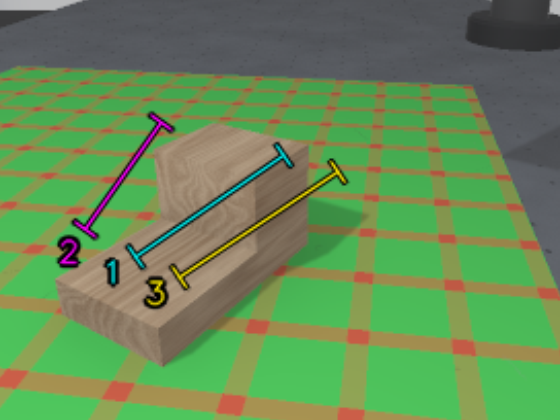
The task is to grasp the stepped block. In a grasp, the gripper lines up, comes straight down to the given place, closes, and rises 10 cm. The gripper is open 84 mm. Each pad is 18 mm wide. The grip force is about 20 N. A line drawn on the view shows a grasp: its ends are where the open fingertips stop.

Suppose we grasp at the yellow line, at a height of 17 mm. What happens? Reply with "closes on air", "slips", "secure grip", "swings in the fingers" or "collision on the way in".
secure grip
